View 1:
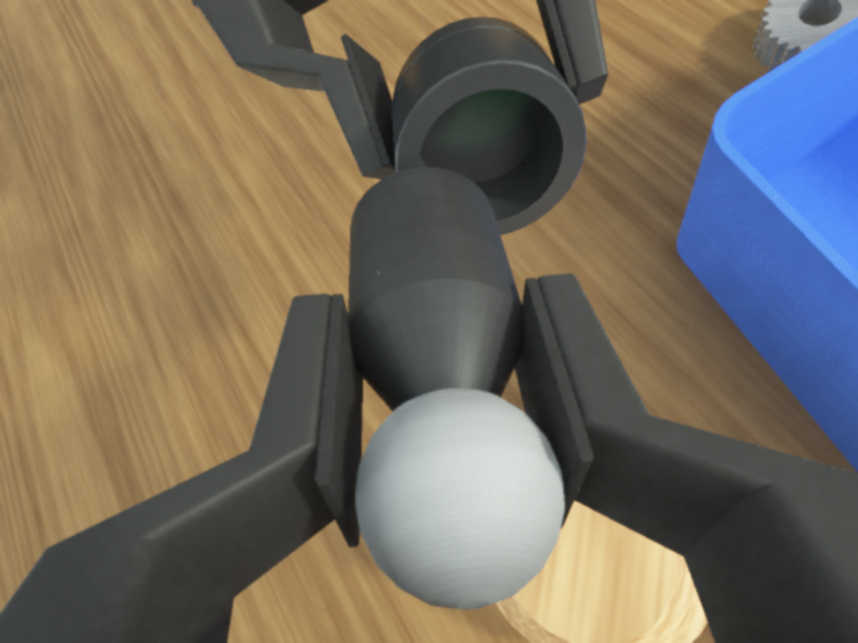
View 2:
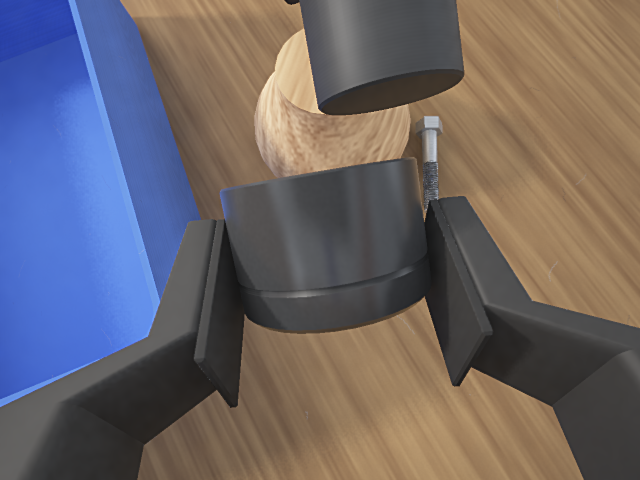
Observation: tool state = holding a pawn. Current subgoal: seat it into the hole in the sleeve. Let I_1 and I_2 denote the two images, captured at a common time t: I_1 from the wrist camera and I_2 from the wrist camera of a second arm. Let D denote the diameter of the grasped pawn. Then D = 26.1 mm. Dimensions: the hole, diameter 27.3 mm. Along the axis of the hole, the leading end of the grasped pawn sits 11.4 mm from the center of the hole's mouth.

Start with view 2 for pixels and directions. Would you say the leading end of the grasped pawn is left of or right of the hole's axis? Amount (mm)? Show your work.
Leading end at [388, 97], hole at [317, 174]
Gap along the axis ≈ 11.4 mm
Pushed straight in, it lands at [396, 160]
Its miss has a component of 81.1 px right
Scale that way ≈ 5.39 px/mm
Offset = 81.1 / 5.39 = 15.0 mm
Final answer: right, 15.0 mm
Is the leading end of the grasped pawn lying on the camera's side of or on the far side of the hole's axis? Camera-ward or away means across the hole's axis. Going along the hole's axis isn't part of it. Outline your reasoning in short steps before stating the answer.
View 2: leading end at [388, 97], hole at [317, 174]
View 1: leading end at [422, 230], hole at [490, 162]
Let g be the gap along the axis, d the offset away from view 2's camera, and s the offset to the right in view 2
s ≈ 15.0 mm
In view 2 it looks 11.4 mm out along the axis: 1.0 g - 0.02 d = 11.4
In view 1 it looks 6.9 mm out along the axis: 0.52 g + 0.85 d - 0.05 s = 6.9
Solving: g = 11.4 mm, d = 2.0 mm
Final answer: far side
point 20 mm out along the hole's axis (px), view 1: [510, 226]
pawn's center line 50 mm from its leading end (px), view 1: [459, 500]
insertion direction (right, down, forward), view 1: [-0.08, -0.73, 0.67]
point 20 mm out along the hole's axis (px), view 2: [298, 61]
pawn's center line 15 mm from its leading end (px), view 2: [375, 9]
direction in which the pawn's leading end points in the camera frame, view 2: [0.18, 0.97, 0.15]
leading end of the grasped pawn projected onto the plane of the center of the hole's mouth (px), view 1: [418, 195]
